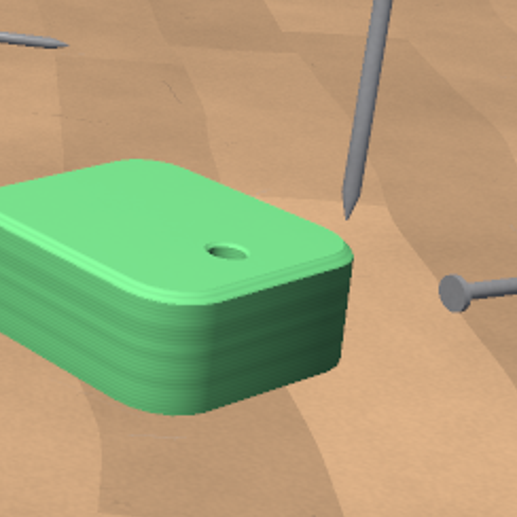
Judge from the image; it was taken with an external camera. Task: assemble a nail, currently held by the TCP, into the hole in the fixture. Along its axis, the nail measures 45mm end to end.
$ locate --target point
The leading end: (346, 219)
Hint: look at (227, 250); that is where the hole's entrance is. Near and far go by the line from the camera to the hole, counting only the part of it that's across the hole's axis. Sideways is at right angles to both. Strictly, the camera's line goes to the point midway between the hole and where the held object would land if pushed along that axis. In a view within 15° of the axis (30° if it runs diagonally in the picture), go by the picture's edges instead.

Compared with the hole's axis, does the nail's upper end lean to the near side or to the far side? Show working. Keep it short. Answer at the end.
Leading end at (346, 219)
20 mm back along its center line: (370, 78)
If it were straight, that would be at (364, 82)
The difference has a component of 5.2 px to the far side
At about 2.05 px/mm, that's 5.2 / 2.05 = 2.5 mm
Its upper end leans asin(2.5 / 20) = 7° that way, so its leading end points to the near side
Answer: Far side
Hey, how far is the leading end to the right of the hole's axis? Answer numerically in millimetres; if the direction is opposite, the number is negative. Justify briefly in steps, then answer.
Leading end at (346, 219), hole at (227, 250)
Gap along the axis ≈ 0.5 mm
Pushed straight in, it lands at (346, 223)
Its miss has a component of 114.2 px right
Scale that way ≈ 7.87 px/mm
Offset = 114.2 / 7.87 = 14.5 mm
Answer: 14.5
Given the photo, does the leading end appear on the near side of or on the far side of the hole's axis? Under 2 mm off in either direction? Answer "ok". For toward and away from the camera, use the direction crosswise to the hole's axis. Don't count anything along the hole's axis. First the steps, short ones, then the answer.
Leading end at (346, 219), hole at (227, 250)
Gap along the axis ≈ 0.5 mm
Pushed straight in, it lands at (346, 223)
Its miss has a component of 45.7 px to the far side
Scale that way ≈ 2.67 px/mm
Offset = 45.7 / 2.67 = 17.1 mm
Answer: Far side
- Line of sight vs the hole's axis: 68°
